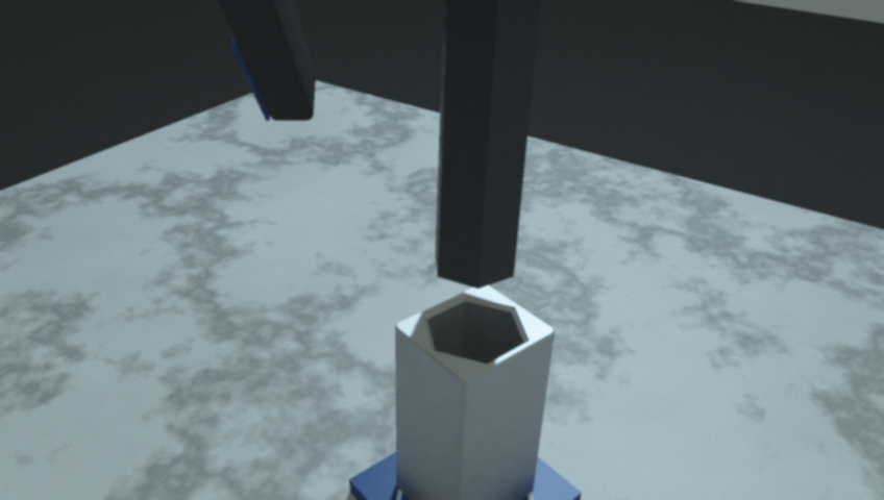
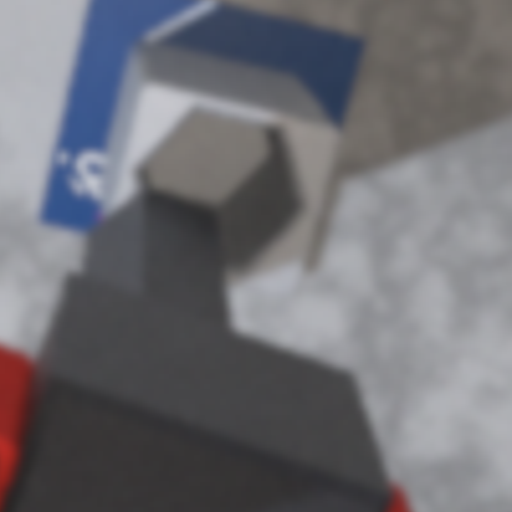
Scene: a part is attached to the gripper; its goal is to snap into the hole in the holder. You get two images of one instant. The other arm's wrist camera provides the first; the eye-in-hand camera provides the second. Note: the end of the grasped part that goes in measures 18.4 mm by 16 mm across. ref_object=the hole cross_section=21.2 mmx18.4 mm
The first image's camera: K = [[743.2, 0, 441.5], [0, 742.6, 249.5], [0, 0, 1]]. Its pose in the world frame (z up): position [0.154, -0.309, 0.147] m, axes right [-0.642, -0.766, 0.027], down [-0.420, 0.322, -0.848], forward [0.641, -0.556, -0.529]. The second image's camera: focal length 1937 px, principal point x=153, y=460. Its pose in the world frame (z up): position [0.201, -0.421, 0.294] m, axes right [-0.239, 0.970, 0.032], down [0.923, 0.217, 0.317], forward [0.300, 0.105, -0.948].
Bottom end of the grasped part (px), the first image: x=473, y=265
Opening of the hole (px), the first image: x=475, y=327
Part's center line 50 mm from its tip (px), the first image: x=489, y=26
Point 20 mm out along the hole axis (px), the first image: x=480, y=245
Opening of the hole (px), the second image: x=220, y=192
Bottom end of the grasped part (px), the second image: x=157, y=258
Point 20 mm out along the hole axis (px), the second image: x=232, y=224
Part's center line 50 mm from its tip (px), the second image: x=158, y=375
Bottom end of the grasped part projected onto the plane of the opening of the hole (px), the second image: x=155, y=243
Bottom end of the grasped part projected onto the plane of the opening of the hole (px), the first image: x=471, y=297
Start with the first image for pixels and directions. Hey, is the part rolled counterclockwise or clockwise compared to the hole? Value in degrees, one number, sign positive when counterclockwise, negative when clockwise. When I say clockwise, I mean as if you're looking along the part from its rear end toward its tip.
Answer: -7
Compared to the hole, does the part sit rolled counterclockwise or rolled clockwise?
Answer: Clockwise
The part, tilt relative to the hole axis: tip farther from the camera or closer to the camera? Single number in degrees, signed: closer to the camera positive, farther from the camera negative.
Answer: 2
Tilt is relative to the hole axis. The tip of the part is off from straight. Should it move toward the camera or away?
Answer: away
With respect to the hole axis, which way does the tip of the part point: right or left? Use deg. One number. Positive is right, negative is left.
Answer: 0
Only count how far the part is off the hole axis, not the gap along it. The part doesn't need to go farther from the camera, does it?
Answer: No, it doesn't.
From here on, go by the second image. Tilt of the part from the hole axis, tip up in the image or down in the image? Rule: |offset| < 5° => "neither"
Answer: neither
